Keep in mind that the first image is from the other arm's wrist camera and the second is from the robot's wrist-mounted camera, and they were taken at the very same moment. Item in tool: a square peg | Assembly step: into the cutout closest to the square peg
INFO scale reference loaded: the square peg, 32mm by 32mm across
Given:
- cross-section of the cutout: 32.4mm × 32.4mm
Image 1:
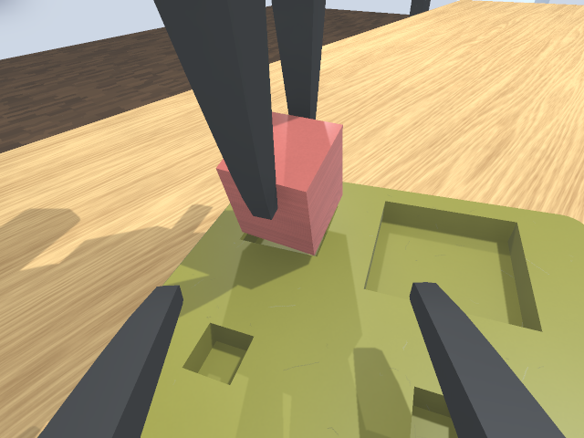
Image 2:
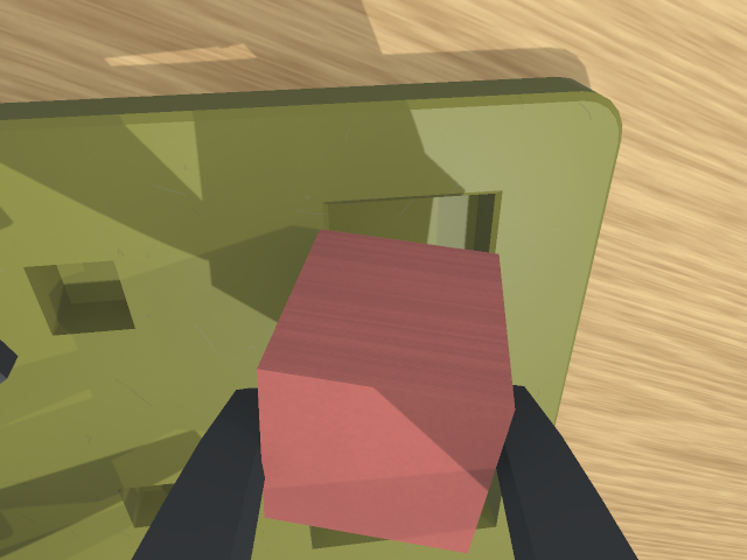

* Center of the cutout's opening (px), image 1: [291, 222]
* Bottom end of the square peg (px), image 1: [293, 213]
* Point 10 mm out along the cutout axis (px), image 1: [290, 204]
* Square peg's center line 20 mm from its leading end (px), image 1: [287, 180]
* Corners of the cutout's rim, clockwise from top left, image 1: [271, 196], [335, 207], [315, 254], [242, 238]
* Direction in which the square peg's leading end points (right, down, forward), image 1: [0.12, 0.60, 0.80]
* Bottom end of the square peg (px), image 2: [398, 312]
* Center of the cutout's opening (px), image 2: [411, 273]
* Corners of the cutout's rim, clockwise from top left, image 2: [327, 206], [497, 195], [482, 329], [337, 342]
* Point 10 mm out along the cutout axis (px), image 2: [421, 301]
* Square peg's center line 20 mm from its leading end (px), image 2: [386, 385]
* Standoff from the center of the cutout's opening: 9 mm
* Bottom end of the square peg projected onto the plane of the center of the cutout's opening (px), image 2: [392, 287]
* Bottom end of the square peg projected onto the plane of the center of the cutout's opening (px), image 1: [294, 229]
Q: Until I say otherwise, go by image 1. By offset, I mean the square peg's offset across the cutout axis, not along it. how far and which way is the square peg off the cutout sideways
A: 1 mm right
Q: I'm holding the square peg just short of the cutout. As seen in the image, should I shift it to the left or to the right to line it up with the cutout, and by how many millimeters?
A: To the left, 1 mm
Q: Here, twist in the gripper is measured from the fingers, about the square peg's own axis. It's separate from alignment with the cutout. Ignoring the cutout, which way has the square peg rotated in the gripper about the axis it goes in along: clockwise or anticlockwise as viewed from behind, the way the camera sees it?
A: clockwise
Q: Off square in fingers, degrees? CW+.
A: +6°
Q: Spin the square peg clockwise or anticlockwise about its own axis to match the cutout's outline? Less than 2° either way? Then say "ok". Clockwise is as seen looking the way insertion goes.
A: Anticlockwise
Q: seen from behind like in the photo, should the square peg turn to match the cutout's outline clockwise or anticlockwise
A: anticlockwise
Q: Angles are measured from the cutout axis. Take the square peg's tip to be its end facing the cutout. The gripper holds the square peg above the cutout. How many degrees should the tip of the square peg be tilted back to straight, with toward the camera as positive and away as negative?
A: +14°
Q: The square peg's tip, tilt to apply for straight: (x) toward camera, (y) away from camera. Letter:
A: x
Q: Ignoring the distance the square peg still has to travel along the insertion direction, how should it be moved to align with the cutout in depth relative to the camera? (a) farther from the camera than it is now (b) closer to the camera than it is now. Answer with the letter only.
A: a
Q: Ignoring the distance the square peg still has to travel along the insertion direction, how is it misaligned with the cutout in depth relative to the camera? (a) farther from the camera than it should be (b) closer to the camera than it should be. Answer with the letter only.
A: b
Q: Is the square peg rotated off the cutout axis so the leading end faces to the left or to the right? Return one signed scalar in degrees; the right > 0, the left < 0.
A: +5
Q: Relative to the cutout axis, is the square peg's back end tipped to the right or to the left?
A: Left
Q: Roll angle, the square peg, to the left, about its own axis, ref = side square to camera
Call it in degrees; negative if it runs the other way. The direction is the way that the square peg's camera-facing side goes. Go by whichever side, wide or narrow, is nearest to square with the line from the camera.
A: +33
